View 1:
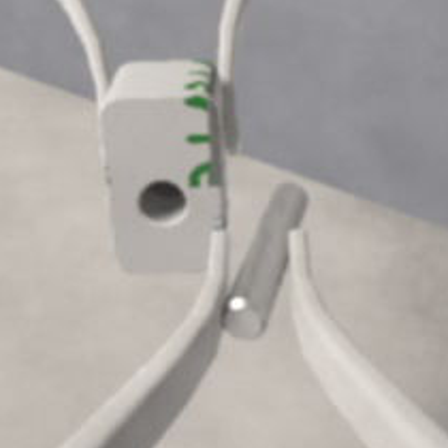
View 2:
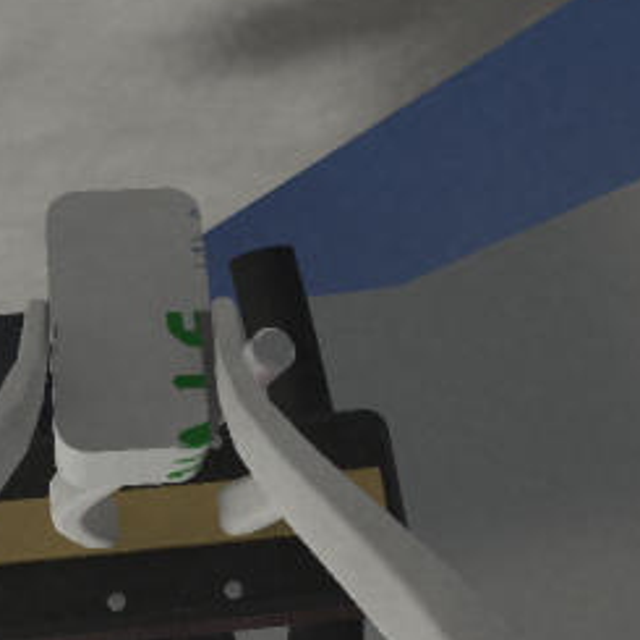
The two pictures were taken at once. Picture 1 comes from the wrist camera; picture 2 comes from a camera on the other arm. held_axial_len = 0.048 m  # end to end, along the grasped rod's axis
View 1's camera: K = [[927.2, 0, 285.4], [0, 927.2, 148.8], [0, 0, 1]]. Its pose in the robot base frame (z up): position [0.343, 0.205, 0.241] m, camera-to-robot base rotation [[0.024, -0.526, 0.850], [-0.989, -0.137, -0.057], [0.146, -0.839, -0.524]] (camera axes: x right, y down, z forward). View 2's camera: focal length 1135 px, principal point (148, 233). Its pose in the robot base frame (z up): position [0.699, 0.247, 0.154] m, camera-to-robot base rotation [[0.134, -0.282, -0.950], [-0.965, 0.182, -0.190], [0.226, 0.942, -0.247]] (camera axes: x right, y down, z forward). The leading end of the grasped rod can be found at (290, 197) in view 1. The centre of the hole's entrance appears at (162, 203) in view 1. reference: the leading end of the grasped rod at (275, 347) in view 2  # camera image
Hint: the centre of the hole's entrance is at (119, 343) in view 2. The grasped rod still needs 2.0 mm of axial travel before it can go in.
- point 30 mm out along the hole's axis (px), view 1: (147, 275)
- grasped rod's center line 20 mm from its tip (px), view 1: (273, 242)
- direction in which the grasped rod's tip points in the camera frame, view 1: [0.17, -0.39, 0.90]
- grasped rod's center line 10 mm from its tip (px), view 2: (255, 365)
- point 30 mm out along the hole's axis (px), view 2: (112, 394)
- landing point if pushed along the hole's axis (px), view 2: (277, 343)
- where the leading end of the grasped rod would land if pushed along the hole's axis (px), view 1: (290, 193)
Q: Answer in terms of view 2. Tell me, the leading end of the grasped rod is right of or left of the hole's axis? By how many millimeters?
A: 26 mm right
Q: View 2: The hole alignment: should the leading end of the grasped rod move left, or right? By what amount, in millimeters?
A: 26 mm left
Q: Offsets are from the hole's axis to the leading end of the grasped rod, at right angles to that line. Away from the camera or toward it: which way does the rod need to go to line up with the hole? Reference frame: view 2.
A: toward
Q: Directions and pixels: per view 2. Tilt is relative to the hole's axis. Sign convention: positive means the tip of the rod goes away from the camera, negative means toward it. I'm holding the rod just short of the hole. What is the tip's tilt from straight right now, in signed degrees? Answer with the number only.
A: 4
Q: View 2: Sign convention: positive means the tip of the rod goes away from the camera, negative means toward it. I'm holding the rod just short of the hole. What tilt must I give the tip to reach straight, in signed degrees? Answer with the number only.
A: -4
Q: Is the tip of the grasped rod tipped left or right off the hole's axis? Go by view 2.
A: right
